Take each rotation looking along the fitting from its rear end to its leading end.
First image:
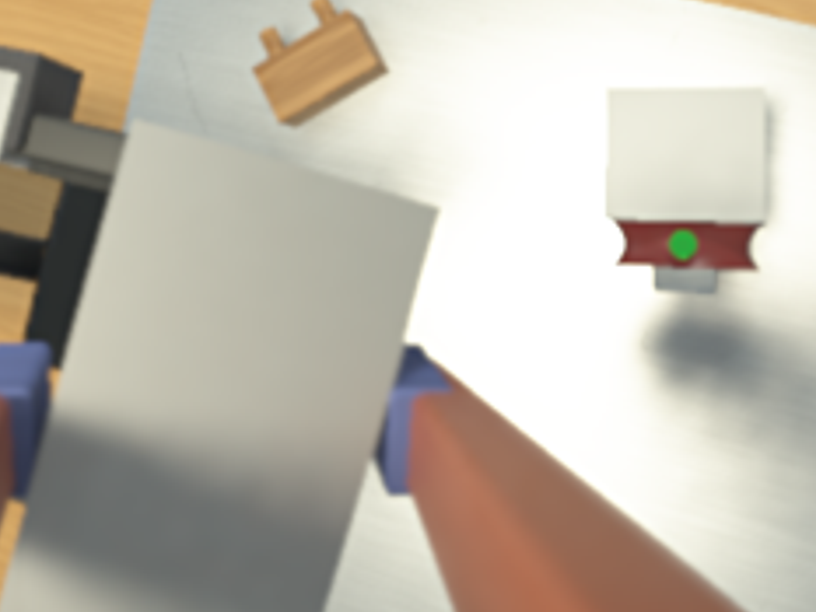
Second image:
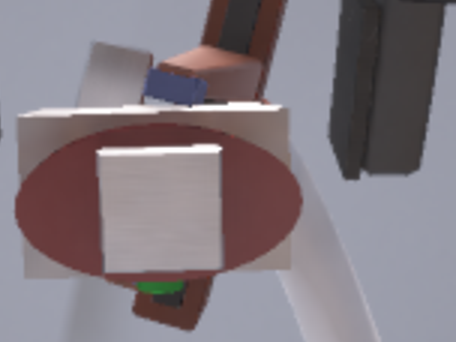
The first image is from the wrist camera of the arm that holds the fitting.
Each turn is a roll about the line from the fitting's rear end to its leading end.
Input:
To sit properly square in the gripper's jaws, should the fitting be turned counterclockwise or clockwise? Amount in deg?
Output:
Counterclockwise, 16°
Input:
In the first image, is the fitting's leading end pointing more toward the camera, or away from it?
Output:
Away
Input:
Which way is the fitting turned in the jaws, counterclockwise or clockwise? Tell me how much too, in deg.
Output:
Clockwise, 16°
